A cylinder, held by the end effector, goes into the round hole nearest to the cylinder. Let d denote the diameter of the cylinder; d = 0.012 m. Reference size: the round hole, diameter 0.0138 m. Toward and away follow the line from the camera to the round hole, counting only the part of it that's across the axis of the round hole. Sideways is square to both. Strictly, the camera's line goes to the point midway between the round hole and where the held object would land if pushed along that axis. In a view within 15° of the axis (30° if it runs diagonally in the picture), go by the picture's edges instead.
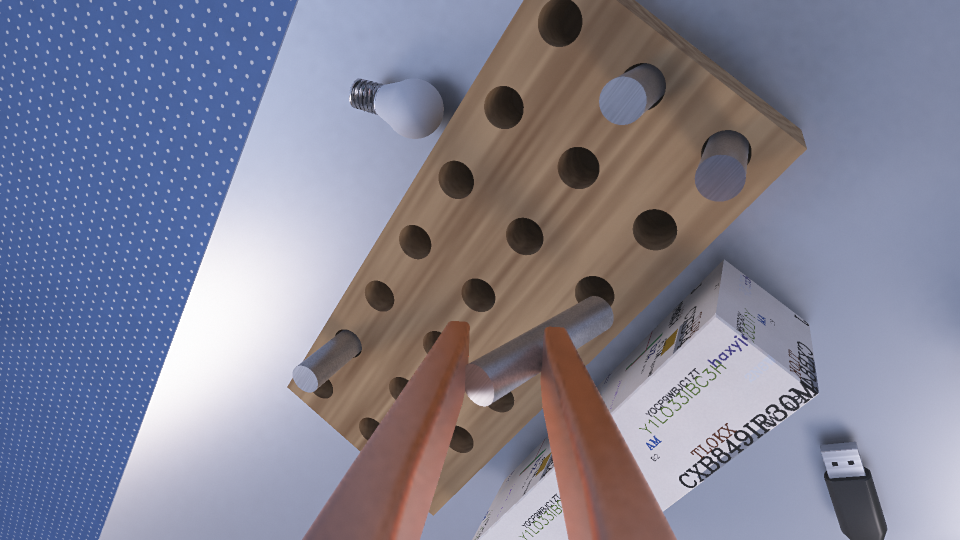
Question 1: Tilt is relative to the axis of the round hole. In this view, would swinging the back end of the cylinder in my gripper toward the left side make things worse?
Yes
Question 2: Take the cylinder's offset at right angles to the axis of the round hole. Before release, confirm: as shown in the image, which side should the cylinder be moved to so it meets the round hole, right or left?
Left
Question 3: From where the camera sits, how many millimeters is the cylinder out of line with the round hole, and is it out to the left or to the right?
4.0 mm, to the right
